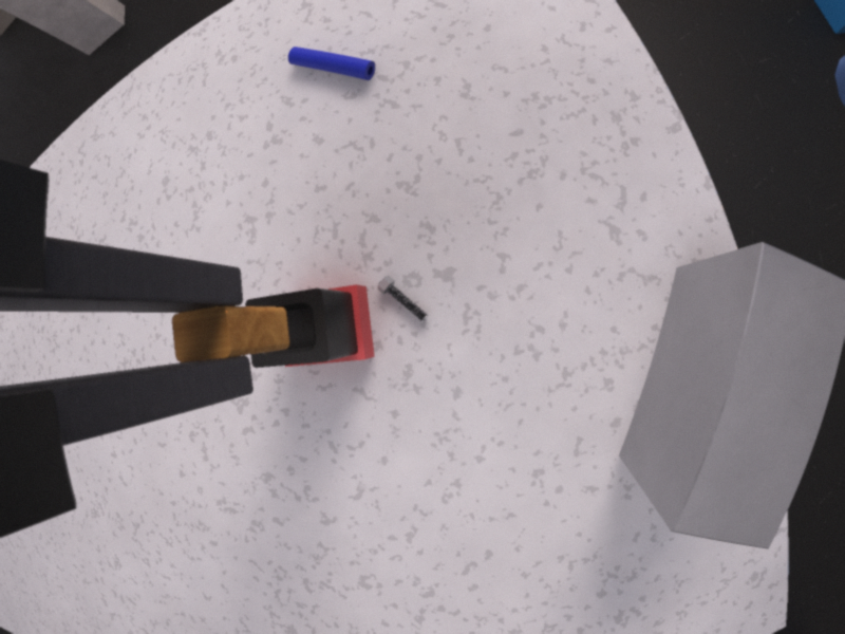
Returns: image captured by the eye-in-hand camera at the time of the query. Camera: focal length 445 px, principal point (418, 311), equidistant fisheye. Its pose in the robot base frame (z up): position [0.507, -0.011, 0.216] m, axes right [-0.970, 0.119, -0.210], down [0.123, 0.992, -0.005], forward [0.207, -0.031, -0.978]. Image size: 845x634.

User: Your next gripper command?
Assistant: It's lined up and straight, so slide it straight in.

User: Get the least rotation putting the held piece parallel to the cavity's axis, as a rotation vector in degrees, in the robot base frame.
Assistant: [0, 0, 0]

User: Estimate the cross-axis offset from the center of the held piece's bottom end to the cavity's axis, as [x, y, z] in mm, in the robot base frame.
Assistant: [0.0, 0.0, 0.0]

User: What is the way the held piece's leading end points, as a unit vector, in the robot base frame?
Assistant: [0.00, 0.00, -1.00]

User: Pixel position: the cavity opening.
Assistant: (285, 329)

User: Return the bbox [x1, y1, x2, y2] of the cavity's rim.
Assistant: [258, 305, 313, 352]

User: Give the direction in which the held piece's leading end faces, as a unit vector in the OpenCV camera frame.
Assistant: [0.21, 0.00, 0.98]

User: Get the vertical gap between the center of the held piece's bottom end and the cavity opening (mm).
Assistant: 18.8

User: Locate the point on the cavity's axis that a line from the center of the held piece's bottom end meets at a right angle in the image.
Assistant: (261, 330)

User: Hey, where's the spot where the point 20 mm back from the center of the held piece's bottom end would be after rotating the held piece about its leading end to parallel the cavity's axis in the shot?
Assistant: (231, 332)

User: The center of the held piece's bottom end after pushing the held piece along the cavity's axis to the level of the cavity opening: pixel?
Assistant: (285, 329)
